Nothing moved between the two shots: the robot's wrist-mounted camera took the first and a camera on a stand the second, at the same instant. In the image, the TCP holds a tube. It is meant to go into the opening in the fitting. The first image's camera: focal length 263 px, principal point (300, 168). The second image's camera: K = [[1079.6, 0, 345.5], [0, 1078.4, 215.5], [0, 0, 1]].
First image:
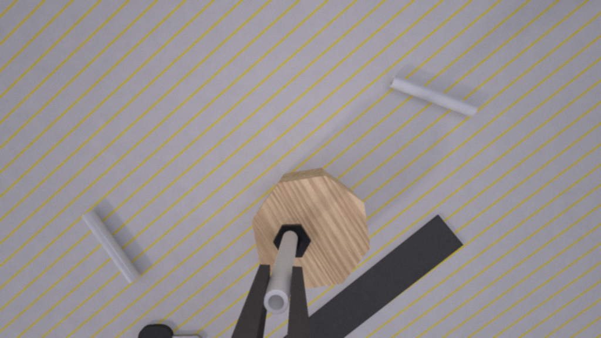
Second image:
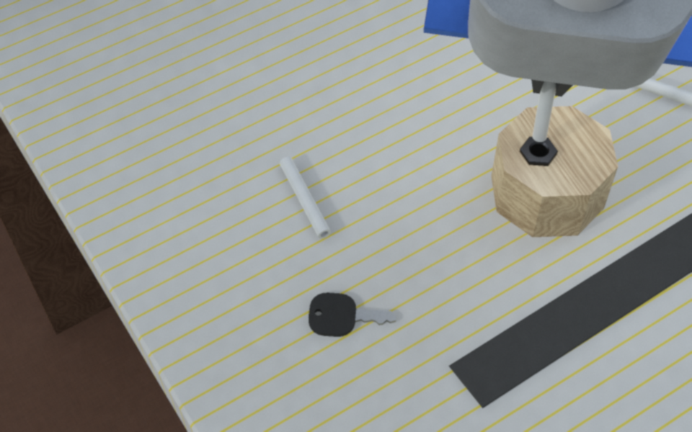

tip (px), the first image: (290, 238)
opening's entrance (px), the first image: (291, 242)
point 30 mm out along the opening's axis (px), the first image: (288, 269)
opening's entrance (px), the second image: (539, 149)
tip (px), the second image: (539, 136)
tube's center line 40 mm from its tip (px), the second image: (548, 85)
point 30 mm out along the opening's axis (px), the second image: (547, 113)
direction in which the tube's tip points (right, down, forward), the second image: [0.03, 0.60, 0.80]
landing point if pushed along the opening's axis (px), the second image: (538, 142)
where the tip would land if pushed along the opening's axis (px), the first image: (290, 234)
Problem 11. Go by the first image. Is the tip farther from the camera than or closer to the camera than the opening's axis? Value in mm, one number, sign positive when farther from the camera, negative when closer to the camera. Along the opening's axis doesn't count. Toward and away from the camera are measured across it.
-4.2
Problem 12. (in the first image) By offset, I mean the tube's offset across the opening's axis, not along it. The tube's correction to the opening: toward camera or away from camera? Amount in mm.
Away from camera, 4.2 mm.
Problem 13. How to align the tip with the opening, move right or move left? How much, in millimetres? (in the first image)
right, 1.2 mm
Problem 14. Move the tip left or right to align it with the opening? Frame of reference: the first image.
right
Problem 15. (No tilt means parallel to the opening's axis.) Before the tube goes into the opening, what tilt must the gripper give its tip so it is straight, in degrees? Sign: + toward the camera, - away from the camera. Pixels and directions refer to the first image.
+2°
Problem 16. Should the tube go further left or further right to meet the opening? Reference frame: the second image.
right
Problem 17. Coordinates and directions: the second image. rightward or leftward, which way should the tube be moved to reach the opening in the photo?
rightward
